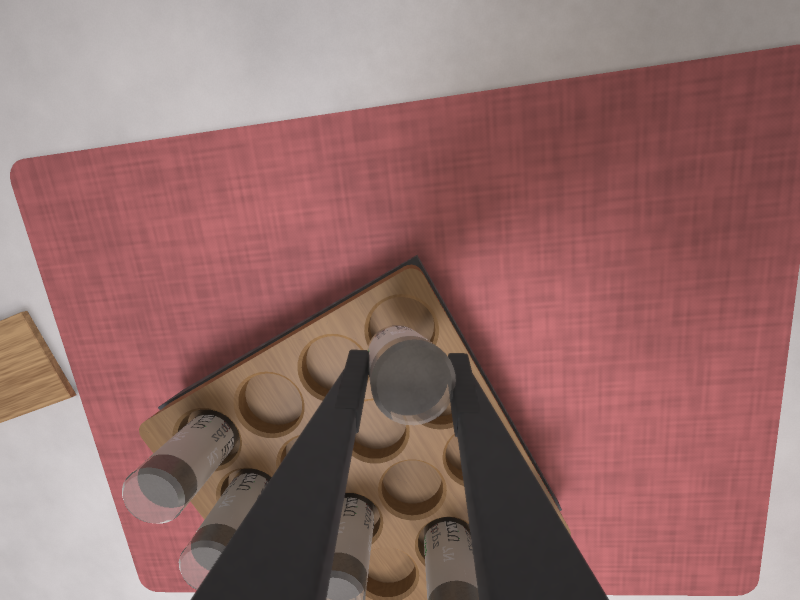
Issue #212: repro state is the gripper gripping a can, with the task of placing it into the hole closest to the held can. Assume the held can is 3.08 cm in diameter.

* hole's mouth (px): [401, 331]
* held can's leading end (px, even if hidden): [396, 353]
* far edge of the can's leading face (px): [395, 379]
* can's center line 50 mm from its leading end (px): [409, 375]
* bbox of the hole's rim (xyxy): [367, 297, 435, 362]
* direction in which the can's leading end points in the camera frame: [-0.11, -0.02, 0.99]
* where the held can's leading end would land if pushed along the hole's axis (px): [397, 342]
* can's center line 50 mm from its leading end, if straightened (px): [392, 396]
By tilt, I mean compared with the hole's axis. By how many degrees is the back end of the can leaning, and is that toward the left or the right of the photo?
7°, toward the right.
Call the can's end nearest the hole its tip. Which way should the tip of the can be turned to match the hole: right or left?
Right
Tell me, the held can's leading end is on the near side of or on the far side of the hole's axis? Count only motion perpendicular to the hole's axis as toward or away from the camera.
far side
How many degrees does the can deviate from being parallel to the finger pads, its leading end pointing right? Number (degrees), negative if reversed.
-8
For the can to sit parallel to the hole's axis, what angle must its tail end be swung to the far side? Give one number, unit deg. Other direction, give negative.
+10
